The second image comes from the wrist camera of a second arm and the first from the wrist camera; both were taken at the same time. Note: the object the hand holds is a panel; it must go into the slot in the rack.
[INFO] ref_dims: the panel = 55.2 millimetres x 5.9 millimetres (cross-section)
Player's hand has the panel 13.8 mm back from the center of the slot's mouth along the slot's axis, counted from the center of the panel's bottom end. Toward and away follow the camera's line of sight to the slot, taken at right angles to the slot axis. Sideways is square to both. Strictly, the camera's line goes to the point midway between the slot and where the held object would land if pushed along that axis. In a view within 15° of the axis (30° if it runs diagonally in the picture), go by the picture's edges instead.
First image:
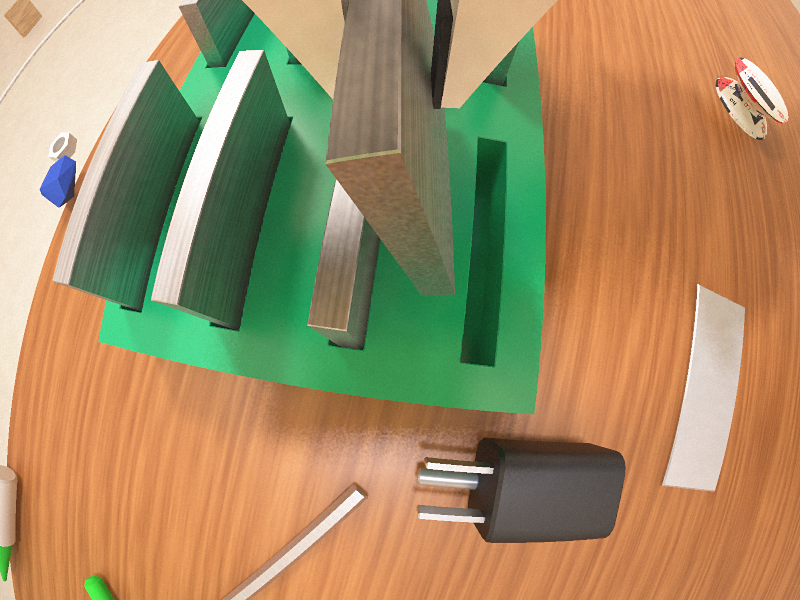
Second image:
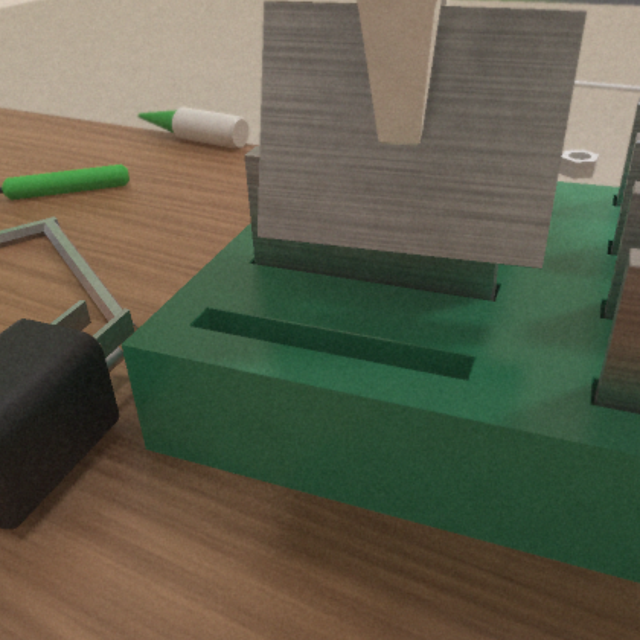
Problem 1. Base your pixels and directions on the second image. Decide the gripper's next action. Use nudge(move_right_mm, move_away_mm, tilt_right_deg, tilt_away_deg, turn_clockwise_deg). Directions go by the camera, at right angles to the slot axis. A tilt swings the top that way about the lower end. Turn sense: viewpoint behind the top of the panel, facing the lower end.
nudge(-13.7, -11.3, -5, -14, 7)
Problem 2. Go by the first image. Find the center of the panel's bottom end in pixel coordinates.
(434, 163)
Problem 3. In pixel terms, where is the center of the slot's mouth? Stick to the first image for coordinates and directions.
(488, 239)
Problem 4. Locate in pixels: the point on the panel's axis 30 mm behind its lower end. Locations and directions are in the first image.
(401, 52)
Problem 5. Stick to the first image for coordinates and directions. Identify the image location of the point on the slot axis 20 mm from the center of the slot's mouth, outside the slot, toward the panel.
(514, 202)
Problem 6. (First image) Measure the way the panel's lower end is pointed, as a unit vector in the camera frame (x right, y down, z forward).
[0.22, 0.22, 0.95]
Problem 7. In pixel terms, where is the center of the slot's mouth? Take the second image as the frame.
(325, 340)
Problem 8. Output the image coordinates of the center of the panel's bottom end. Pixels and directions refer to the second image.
(395, 249)
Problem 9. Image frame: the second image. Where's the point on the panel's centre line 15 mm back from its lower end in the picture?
(402, 172)
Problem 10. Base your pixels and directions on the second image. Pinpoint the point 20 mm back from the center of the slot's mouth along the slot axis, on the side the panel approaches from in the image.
(322, 248)
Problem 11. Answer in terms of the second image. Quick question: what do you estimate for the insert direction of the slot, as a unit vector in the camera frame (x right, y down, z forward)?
[0.05, 0.83, 0.56]
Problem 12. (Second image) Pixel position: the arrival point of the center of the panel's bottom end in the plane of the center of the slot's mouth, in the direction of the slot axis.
(393, 309)
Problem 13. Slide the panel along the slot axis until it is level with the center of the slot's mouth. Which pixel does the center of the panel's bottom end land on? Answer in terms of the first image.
(427, 193)
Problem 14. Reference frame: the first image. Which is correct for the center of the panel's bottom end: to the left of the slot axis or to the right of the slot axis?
left
